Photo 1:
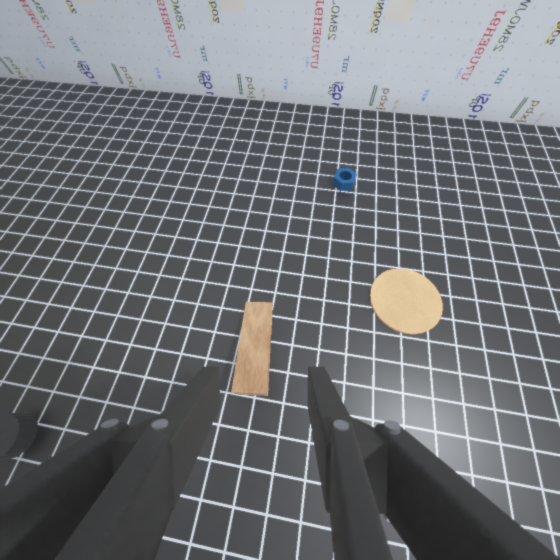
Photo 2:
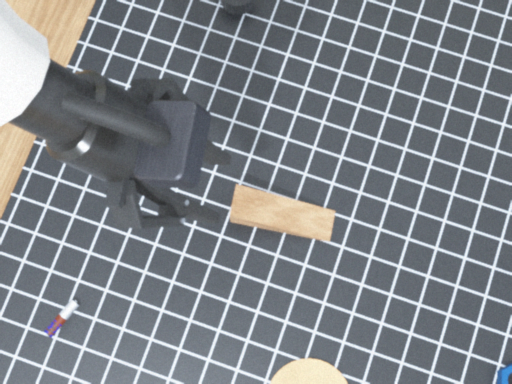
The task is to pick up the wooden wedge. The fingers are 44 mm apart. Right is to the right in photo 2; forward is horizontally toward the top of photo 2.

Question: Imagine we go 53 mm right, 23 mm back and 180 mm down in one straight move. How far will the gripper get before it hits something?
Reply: About 156 mm
